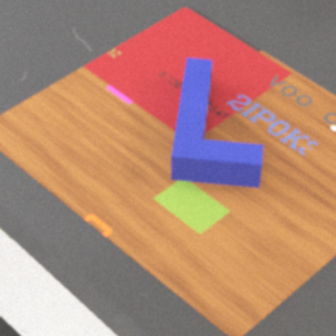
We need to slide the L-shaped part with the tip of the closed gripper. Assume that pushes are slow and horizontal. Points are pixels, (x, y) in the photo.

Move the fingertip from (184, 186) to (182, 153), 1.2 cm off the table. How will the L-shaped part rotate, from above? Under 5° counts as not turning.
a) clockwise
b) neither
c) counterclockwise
a
